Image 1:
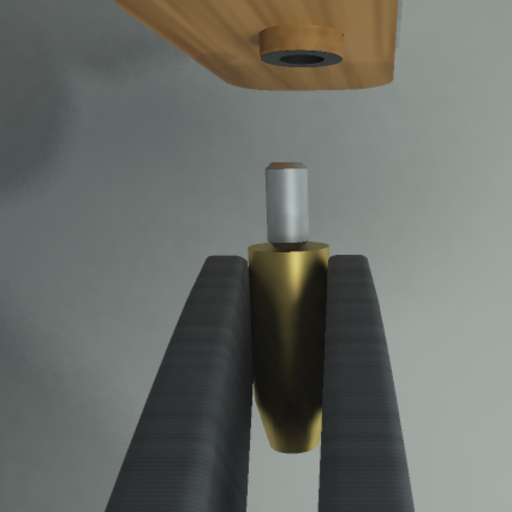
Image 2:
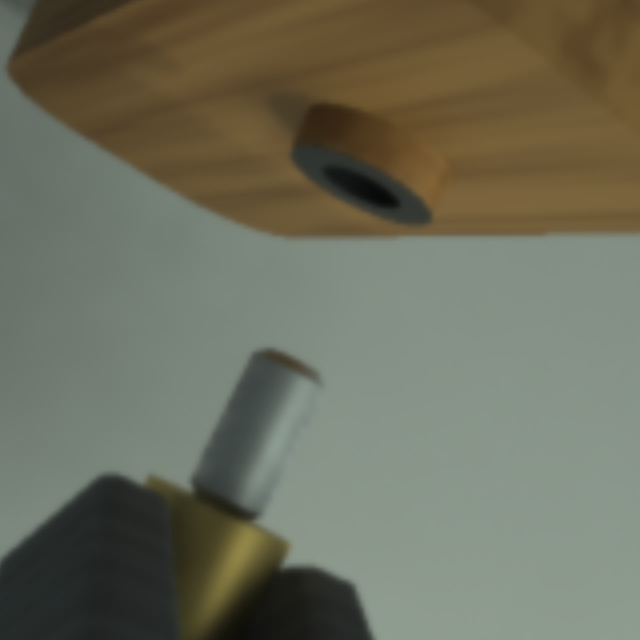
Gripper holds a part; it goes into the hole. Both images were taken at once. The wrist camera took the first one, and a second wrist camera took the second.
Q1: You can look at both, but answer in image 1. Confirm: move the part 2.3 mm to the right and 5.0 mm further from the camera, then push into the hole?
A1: No. Tilt the part's tail end 3° nearer to the camera, pivoting on its tip. Then make that move, and guide it straight in.
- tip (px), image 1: [286, 162]
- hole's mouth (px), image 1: [301, 59]
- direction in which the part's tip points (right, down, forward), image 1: [-0.01, -0.98, -0.20]
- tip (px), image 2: [294, 361]
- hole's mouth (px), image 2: [361, 186]
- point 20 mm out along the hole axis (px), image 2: [242, 444]
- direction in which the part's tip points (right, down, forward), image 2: [0.45, -0.89, -0.06]
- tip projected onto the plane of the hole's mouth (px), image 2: [381, 171]
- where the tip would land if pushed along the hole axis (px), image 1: [283, 50]
